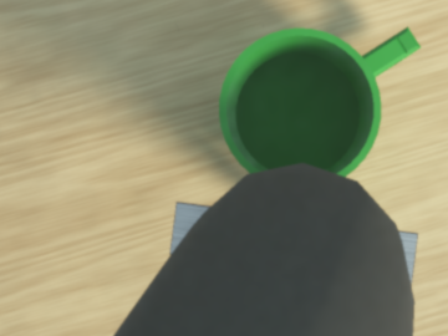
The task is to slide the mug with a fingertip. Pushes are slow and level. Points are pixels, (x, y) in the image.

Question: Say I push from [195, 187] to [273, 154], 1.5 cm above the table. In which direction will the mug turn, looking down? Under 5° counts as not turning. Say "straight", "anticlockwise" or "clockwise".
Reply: anticlockwise
